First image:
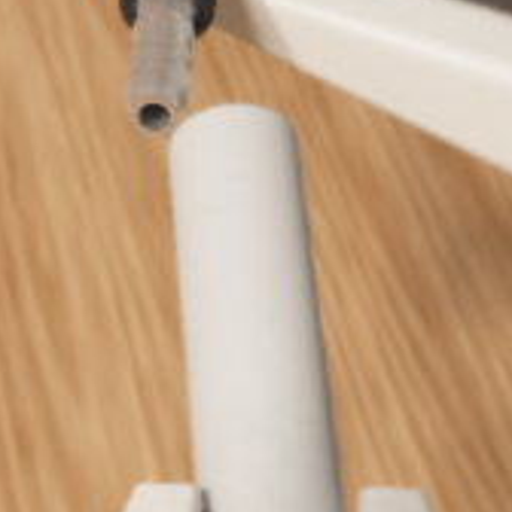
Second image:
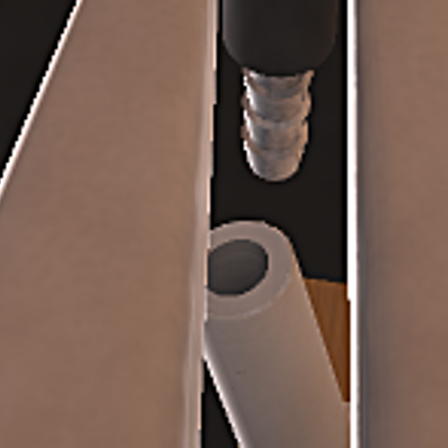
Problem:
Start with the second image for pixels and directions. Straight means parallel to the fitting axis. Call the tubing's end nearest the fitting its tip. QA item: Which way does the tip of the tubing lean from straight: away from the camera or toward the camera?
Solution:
The tip leans 9° away from the camera.
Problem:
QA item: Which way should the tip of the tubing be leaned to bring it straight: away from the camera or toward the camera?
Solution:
The tip should be leaned 9° toward the camera.
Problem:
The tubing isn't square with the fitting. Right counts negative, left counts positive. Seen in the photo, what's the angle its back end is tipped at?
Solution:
-14°
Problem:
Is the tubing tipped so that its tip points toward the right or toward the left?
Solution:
Its tip points toward the left.
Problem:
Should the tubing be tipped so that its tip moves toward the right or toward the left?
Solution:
Its tip should move toward the right.
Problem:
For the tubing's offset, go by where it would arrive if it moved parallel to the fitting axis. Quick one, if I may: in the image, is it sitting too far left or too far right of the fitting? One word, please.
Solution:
left
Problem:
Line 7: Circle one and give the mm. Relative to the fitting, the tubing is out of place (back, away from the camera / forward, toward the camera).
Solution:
Forward, toward the camera, 6.5 mm
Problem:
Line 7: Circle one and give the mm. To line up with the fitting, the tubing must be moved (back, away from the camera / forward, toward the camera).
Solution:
Back, away from the camera, 6.5 mm
